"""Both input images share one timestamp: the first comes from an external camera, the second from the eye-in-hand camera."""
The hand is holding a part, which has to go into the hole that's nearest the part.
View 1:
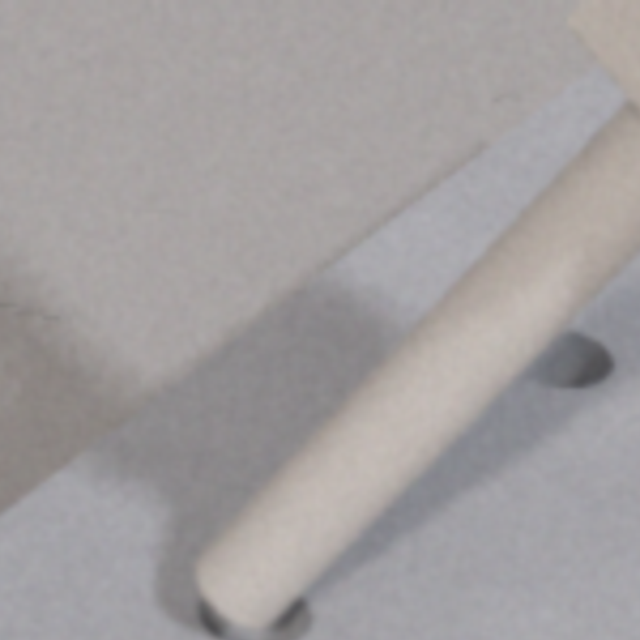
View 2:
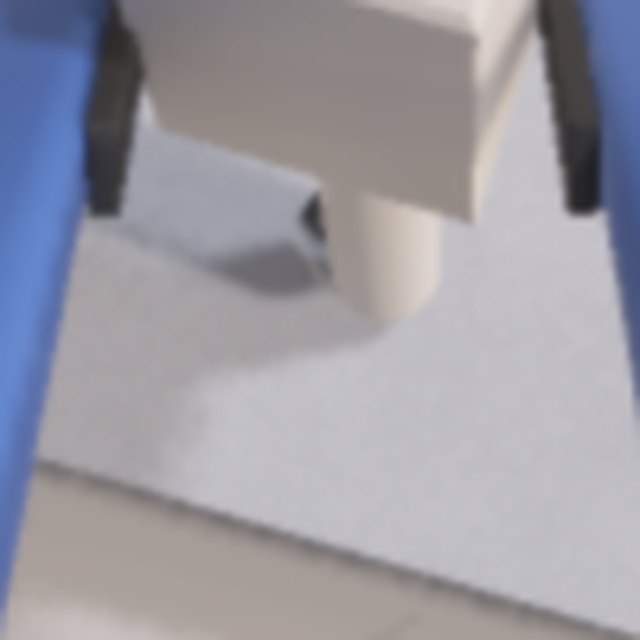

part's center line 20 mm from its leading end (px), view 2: (378, 178)
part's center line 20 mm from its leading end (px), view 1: (426, 391)
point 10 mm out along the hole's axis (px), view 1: (271, 485)
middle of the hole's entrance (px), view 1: (255, 614)
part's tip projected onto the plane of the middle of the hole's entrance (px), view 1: (230, 624)
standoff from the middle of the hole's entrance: 2.7 mm
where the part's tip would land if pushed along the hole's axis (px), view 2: (385, 256)
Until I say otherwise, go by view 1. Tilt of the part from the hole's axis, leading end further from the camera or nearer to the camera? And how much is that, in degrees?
6 degrees further
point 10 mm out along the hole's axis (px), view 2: (356, 284)
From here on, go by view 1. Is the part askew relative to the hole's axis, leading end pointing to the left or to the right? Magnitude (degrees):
30 degrees left
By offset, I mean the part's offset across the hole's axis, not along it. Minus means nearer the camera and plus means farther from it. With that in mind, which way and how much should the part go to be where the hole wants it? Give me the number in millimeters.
+1.4 mm
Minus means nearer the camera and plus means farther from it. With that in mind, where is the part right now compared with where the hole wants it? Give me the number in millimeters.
-1.4 mm
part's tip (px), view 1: (234, 590)
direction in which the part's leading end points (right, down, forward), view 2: [0.02, 0.30, 0.95]
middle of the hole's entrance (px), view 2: (357, 237)
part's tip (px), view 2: (385, 268)
